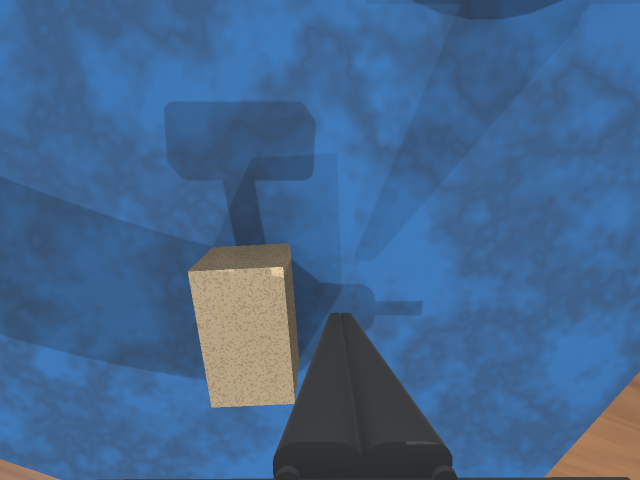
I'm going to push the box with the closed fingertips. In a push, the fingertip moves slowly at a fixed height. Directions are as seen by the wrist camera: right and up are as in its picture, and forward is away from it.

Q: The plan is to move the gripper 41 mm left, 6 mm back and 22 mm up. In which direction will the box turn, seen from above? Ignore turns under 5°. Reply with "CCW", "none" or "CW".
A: CCW

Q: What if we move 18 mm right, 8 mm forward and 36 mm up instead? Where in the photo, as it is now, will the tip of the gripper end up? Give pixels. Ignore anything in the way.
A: (375, 240)

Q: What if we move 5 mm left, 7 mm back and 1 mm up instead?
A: (331, 317)
